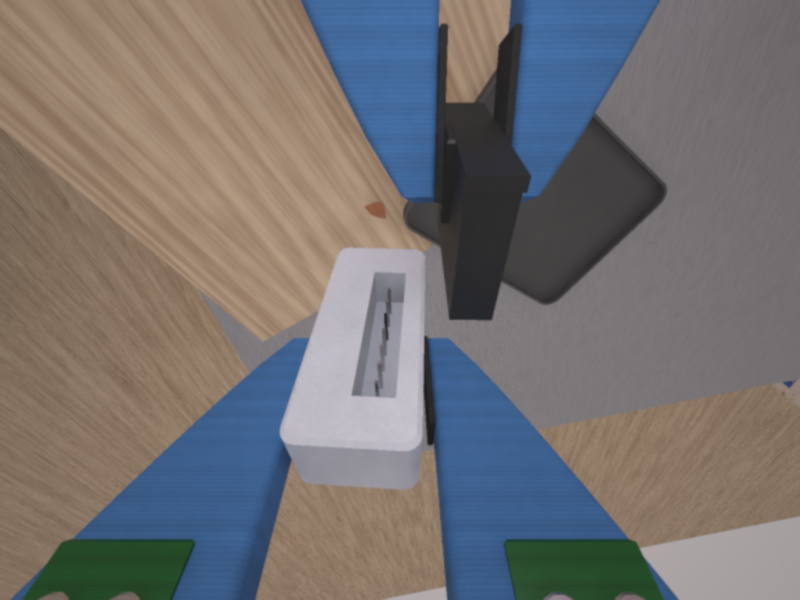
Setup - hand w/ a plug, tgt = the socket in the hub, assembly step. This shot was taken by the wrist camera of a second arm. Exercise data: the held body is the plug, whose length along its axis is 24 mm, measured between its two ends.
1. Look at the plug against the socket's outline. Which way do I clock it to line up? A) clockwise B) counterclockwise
A
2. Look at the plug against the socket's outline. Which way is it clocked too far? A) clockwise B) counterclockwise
B
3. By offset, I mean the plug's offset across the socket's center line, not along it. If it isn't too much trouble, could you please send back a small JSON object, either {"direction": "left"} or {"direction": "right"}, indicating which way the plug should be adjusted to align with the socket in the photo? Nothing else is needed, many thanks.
{"direction": "left"}
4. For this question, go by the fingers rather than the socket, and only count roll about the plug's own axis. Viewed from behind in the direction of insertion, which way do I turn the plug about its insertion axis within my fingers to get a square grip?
Anticlockwise
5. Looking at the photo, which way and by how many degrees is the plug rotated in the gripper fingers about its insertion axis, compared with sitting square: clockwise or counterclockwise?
clockwise, 2°
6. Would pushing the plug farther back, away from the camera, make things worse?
Yes
